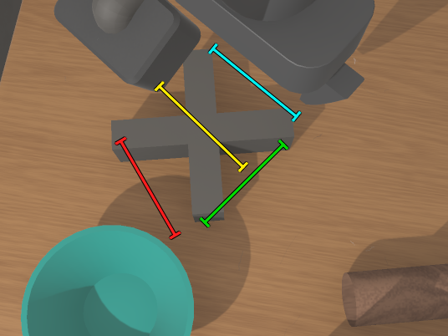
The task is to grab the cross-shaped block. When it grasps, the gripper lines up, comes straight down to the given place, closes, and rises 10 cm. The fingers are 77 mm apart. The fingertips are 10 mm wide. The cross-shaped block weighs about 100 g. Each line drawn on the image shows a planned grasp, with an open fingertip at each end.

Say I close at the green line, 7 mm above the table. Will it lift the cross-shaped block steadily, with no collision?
No
